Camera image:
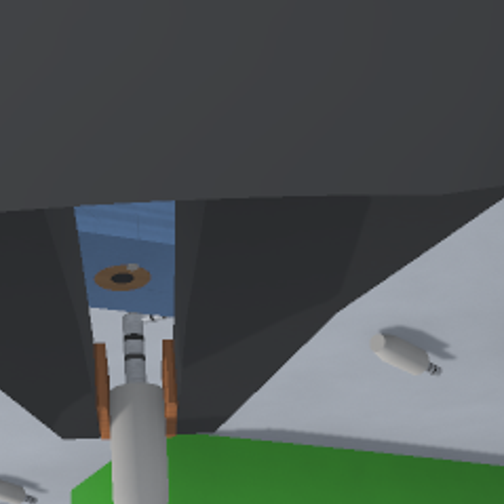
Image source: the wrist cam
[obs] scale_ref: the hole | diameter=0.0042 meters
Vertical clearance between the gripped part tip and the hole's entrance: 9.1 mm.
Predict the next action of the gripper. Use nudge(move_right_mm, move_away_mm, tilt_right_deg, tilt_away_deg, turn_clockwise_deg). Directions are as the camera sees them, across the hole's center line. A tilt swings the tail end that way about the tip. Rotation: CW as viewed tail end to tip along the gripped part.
nudge(-1.3, 3.9, 0, 0, 0)
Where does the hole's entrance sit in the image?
[122, 278]
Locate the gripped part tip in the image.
[132, 315]
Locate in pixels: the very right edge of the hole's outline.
[134, 277]
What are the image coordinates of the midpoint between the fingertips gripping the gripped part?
[137, 407]
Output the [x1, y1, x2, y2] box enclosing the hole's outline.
[110, 272, 134, 283]
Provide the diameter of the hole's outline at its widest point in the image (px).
24 px
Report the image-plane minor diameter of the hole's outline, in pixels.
11 px
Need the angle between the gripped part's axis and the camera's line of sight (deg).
65.2°
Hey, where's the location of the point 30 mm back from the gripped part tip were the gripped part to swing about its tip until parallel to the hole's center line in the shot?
[140, 486]
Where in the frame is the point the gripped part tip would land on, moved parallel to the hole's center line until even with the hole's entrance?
[129, 267]
